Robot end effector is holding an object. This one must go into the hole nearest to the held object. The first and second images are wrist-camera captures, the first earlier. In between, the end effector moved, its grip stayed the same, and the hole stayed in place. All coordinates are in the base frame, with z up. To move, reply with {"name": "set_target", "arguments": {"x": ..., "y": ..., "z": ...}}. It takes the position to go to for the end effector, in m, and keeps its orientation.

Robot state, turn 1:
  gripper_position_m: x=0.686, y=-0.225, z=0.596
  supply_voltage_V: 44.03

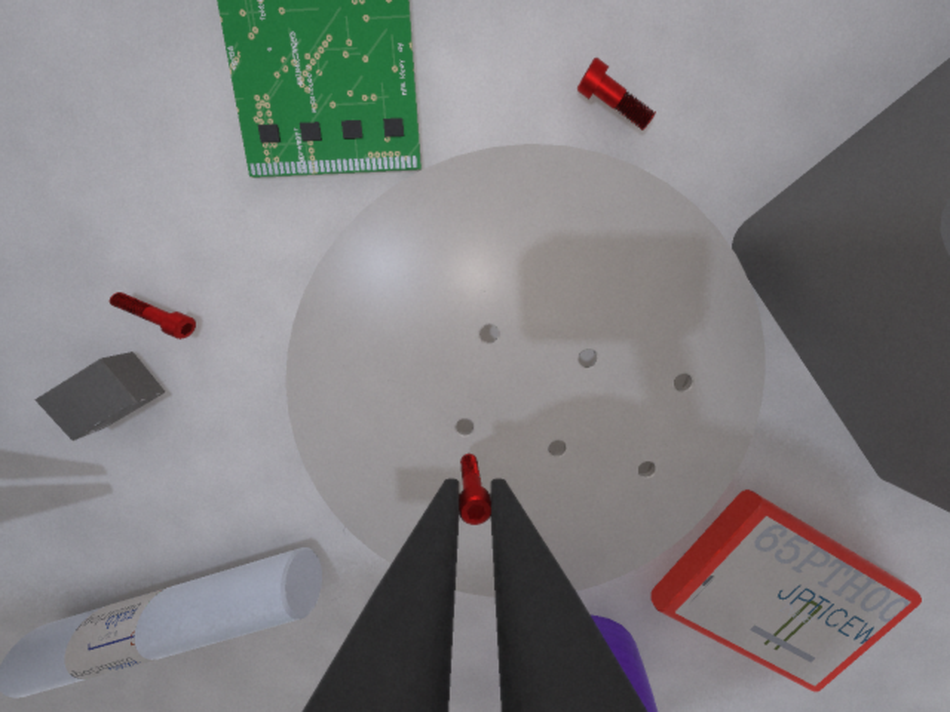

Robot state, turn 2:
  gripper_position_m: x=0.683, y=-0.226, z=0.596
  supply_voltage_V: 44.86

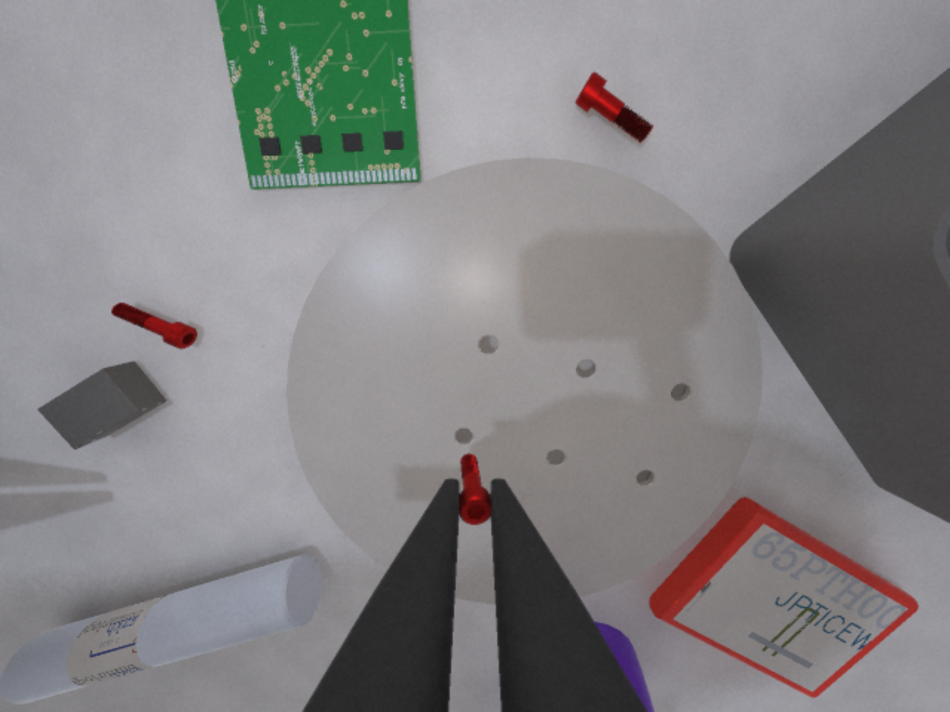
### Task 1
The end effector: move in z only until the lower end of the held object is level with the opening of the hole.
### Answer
{"name": "set_target", "arguments": {"x": 0.683, "y": -0.226, "z": 0.586}}
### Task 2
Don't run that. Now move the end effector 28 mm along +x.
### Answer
{"name": "set_target", "arguments": {"x": 0.711, "y": -0.226, "z": 0.596}}
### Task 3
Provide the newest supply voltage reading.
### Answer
44.86 V
